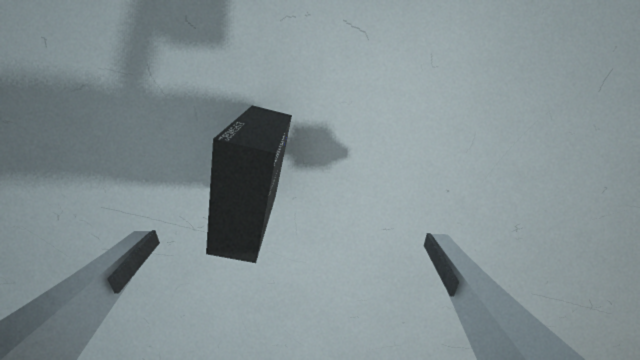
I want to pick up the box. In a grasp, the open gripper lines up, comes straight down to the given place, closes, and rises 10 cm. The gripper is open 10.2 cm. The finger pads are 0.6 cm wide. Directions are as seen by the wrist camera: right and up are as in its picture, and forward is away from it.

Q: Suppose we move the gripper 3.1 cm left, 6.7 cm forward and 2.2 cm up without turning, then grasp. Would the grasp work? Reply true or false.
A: true

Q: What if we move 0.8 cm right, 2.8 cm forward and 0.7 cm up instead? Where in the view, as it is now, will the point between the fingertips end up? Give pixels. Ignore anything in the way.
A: (314, 210)

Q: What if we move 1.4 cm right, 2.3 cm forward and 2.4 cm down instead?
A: (327, 277)

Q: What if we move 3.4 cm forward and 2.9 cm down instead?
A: (299, 278)

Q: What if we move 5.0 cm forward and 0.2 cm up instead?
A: (301, 214)

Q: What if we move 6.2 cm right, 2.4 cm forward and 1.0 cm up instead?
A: (428, 205)

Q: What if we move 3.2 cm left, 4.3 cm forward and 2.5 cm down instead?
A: (242, 266)

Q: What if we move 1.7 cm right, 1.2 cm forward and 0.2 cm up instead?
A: (334, 225)
